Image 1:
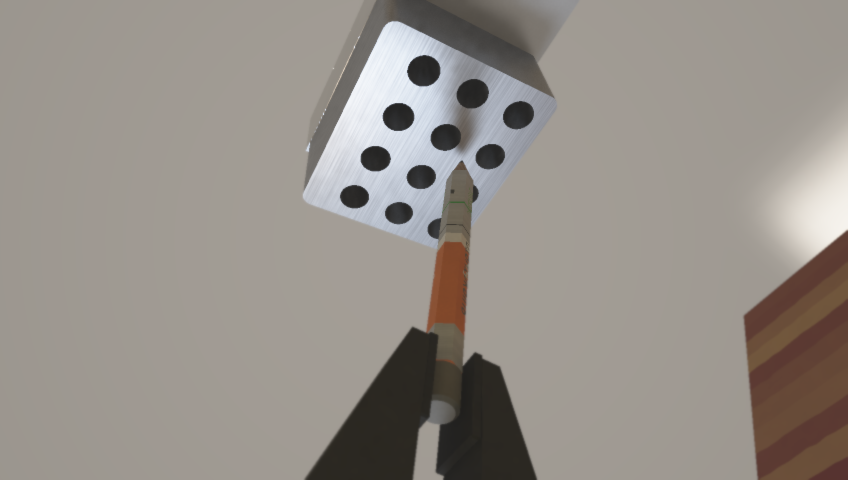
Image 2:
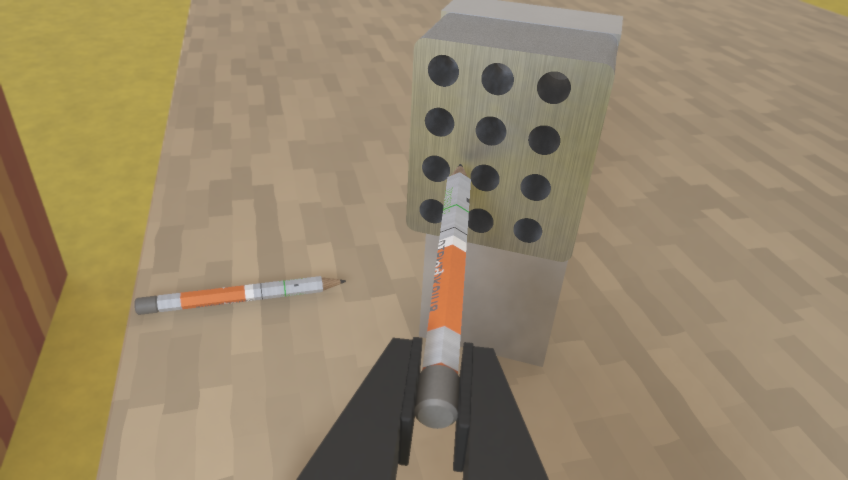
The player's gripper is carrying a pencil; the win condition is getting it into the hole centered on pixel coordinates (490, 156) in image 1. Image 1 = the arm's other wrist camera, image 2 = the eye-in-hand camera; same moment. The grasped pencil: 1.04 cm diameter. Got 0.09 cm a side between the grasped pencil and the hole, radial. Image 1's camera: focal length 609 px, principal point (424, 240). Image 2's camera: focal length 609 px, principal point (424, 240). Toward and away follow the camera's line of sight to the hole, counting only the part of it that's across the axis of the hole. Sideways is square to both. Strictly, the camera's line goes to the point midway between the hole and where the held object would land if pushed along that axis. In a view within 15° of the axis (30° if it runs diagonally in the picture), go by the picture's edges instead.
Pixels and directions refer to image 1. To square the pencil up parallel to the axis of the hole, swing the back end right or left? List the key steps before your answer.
Leading end at (461, 161)
50 mm back along its center line: (455, 230)
If it were straight, that would be at (479, 241)
The difference has a component of 20.0 px left
At about 2.96 px/mm, that's 20.0 / 2.96 = 6.8 mm
Its back end leans asin(6.8 / 50) = 8° that way, so its leading end points right
So: Right
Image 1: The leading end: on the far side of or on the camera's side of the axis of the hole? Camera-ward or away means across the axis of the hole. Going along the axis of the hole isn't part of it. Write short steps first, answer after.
Image 1: leading end at (461, 161), hole at (490, 156)
Image 2: leading end at (460, 165), hole at (436, 168)
Let g be the gap along the axis, d the offset away from image 1's camera, and s the offset to the right in image 1
s ≈ -11.6 mm
In image 1 it looks -1.5 mm out along the axis: 0.56 g + 0.83 d + 0.03 s = -1.5
In image 2 it looks -6.5 mm out along the axis: 0.51 g - 0.34 d + 0.79 s = -6.5
Solving: g = 3.0 mm, d = -3.4 mm
So: Camera's side
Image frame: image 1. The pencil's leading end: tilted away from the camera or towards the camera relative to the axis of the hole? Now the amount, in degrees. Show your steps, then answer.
If it were straight, the pencil would be seen about 34° from end-on
It's seen about 27° from end-on
Its back end leans 34 - 27 = 7° towards the camera, so its leading end points away from the camera
So: Away, 7°
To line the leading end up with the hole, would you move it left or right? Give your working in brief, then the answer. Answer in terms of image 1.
Leading end at (461, 161), hole at (490, 156)
Gap along the axis ≈ 3.0 mm
Pushed straight in, it lands at (460, 157)
Its miss has a component of 28.6 px left
Scale that way ≈ 2.47 px/mm
Offset = 28.6 / 2.47 = 11.6 mm
So: Right
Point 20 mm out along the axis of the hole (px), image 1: (498, 185)
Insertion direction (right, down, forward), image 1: [-0.07, -0.65, 0.76]
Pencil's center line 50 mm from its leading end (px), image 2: (453, 234)
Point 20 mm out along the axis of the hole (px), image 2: (422, 191)
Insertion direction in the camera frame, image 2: [0.28, -0.53, 0.80]
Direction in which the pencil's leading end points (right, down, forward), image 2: [0.10, -0.57, 0.82]
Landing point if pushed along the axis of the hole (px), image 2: (462, 161)
